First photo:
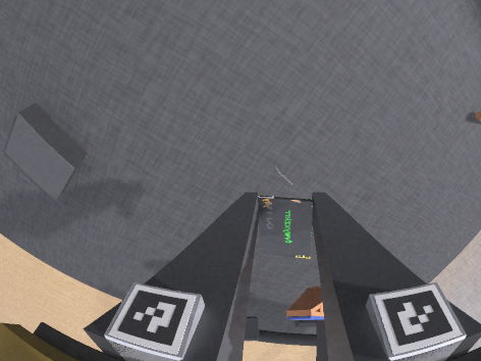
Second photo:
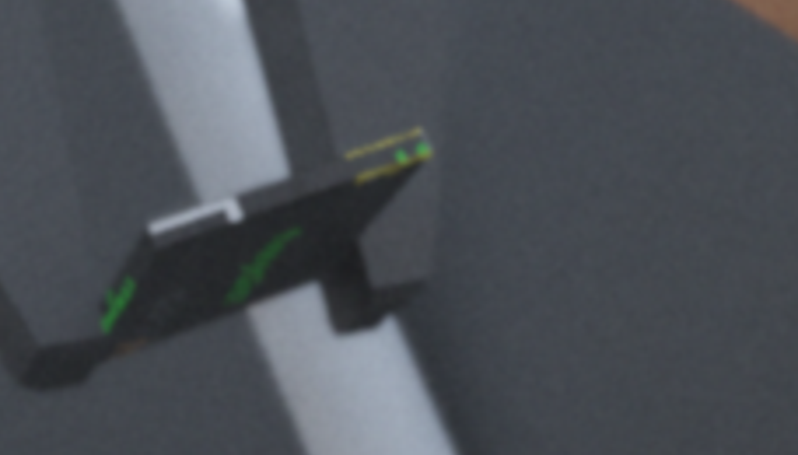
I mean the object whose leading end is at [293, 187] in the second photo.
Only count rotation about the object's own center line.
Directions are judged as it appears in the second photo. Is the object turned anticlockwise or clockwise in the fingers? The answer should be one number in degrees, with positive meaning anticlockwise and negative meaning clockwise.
10
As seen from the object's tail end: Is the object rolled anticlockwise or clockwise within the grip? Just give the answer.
Clockwise
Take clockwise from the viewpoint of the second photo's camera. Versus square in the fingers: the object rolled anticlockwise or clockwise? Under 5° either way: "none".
Anticlockwise
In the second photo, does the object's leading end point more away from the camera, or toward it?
Toward
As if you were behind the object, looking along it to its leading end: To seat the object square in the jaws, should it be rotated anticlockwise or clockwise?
Anticlockwise
